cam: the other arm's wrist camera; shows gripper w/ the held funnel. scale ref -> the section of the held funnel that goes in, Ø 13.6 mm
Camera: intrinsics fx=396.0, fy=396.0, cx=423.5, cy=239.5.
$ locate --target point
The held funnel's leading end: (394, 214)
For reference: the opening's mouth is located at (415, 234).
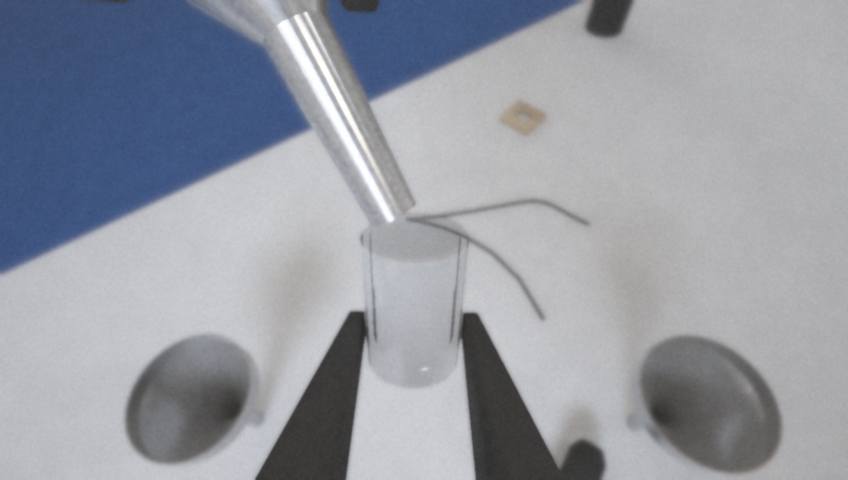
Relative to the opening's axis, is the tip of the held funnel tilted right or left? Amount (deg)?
28° right
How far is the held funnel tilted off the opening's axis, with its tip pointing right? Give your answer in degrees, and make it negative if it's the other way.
+28
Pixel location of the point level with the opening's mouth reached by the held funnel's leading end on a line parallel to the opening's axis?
(394, 237)
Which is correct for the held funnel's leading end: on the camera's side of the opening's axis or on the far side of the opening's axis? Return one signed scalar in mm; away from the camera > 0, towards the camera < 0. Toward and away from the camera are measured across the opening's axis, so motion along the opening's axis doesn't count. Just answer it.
-1.1
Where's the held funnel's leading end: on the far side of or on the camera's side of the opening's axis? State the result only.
Camera's side
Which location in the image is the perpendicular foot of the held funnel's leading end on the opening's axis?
(415, 212)
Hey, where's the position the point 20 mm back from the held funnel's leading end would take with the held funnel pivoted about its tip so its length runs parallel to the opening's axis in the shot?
(393, 119)
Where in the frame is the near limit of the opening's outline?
(416, 258)
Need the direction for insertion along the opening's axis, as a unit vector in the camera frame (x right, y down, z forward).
[-0.03, 0.88, 0.48]
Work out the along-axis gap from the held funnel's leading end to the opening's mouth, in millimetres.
5.4
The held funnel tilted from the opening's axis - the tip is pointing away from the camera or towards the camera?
Towards
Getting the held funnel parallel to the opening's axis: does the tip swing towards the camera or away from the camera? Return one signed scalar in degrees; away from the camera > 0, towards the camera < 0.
+15
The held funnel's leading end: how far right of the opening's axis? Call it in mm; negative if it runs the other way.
-4.6
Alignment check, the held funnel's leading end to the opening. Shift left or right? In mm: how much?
4.6 mm right
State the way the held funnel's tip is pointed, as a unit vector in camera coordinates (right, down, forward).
[0.45, 0.86, 0.24]
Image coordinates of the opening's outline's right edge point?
(460, 234)
